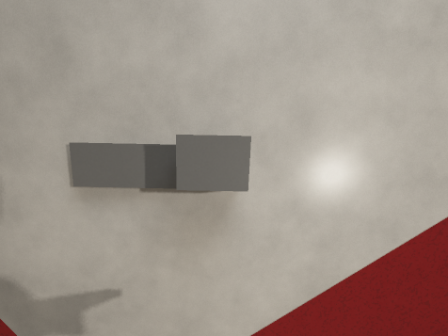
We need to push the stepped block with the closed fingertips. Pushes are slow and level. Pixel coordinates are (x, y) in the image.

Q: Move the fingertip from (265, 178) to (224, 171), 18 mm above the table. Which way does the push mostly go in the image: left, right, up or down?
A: left

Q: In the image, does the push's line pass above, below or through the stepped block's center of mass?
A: Through it

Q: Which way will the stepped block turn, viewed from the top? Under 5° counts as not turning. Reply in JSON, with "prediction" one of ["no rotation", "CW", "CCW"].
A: {"prediction": "no rotation"}
